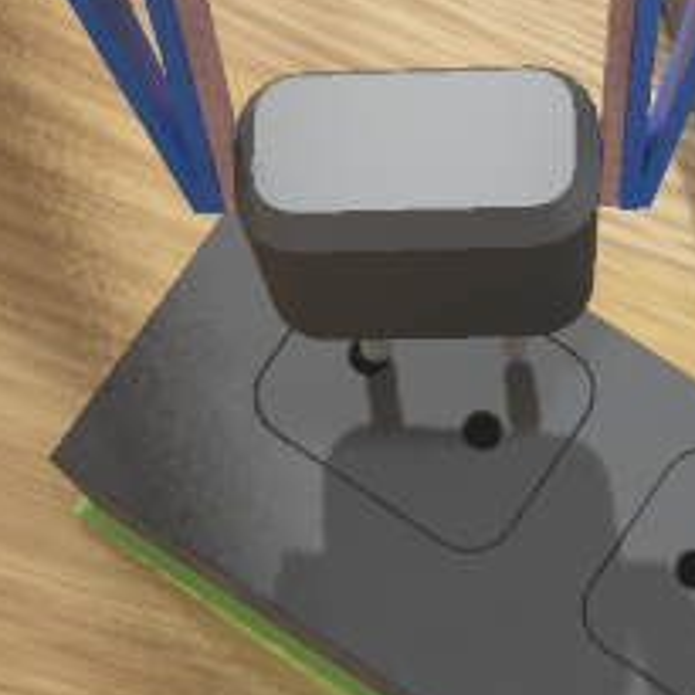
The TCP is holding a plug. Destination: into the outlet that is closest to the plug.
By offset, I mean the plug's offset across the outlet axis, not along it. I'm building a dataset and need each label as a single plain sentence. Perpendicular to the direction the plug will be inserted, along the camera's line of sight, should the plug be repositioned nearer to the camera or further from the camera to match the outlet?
It should be repositioned nearer to the camera.

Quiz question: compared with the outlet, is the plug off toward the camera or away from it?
Away from it

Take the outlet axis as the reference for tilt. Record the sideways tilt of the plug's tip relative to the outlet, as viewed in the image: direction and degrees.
Right, 2.9°

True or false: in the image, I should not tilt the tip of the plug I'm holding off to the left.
False

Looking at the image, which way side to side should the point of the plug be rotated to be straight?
Left

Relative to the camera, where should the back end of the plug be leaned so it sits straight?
Toward the camera

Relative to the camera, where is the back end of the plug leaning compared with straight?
Away from the camera

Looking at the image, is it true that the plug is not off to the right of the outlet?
No

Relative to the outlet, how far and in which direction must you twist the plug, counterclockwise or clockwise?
Twist it 33.9° clockwise.

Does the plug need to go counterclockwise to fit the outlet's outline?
No

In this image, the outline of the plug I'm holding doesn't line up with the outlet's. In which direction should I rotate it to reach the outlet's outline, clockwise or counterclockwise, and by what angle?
Clockwise, 33.9°.
